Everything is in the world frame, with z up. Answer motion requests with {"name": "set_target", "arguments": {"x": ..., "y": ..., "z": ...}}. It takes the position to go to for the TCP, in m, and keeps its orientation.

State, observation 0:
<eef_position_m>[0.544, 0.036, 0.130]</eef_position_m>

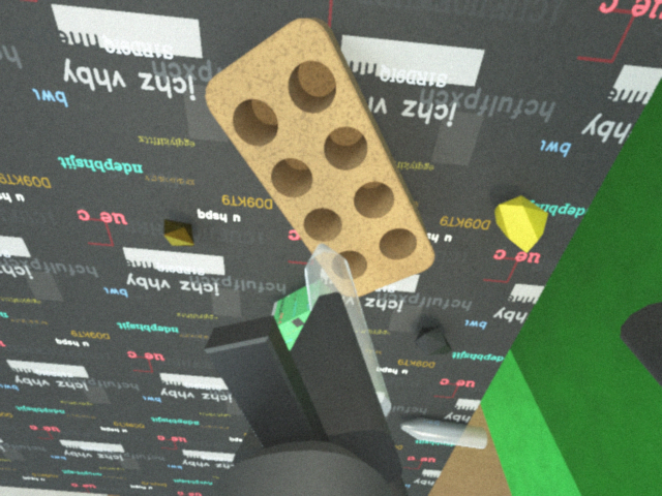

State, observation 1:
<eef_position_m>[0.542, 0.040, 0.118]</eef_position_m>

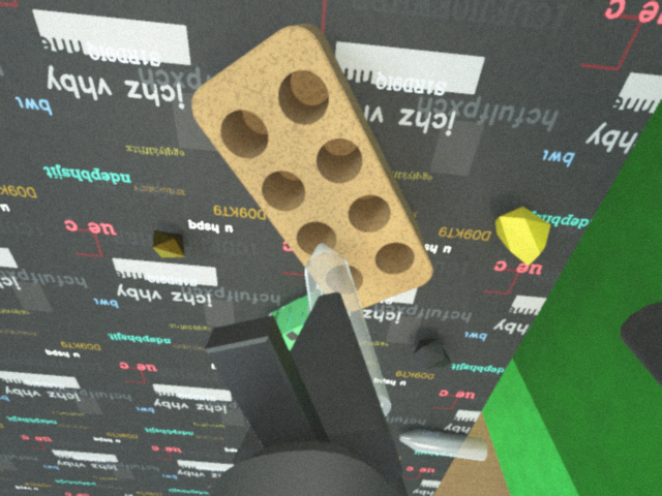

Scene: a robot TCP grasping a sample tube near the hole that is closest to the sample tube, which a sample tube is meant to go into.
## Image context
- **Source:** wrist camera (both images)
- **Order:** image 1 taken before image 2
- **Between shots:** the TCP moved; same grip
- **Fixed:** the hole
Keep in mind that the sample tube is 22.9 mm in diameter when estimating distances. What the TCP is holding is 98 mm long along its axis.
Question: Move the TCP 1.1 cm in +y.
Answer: {"name": "set_target", "arguments": {"x": 0.542, "y": 0.051, "z": 0.118}}
